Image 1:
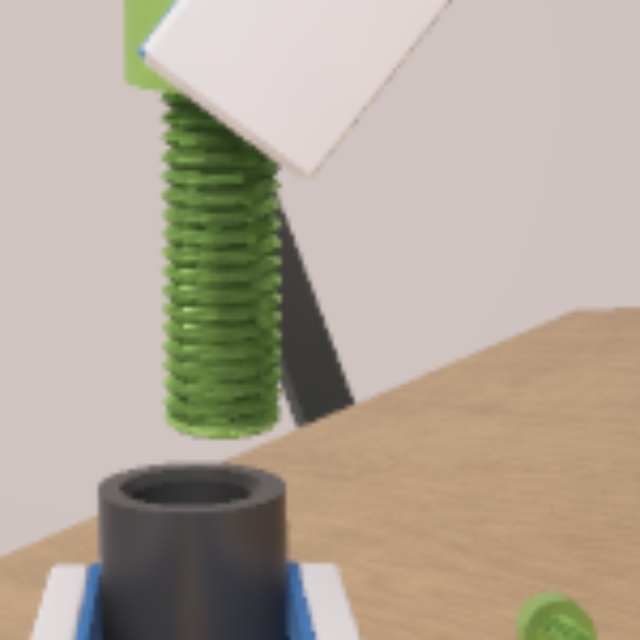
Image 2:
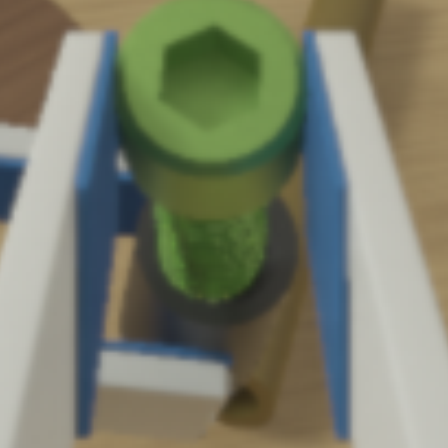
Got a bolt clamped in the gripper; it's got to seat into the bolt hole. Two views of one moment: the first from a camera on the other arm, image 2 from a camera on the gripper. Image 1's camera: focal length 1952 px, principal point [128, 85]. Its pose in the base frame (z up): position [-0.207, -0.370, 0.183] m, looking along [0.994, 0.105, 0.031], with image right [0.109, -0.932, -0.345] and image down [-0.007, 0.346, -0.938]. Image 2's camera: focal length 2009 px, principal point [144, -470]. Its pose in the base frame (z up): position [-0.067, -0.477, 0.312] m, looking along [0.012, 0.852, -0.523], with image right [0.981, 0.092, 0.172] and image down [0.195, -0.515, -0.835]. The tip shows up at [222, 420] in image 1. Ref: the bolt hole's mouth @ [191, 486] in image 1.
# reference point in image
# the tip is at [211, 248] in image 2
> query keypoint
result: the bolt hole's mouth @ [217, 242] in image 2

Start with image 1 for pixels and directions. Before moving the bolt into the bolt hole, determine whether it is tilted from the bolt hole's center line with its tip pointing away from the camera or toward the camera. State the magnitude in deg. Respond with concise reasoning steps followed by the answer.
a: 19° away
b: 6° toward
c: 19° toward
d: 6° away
If it were straight, the bolt would be seen about 77° from end-on
It's seen about 71° from end-on
Its back end leans 77 - 71 = 6° toward the camera, so its tip points away from the camera
Final answer: d
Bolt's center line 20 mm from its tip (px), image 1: [220, 185]
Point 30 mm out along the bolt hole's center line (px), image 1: [182, 130]
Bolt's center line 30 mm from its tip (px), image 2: [211, 121]
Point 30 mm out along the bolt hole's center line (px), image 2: [255, 117]
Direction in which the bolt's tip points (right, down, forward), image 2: [0.03, 0.63, 0.78]
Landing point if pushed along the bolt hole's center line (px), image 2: [205, 269]
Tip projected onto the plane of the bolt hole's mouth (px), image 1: [223, 489]

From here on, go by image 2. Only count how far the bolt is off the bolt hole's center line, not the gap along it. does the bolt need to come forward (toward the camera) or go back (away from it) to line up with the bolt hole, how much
back, 2.9 mm

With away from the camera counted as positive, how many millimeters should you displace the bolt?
2.9 mm
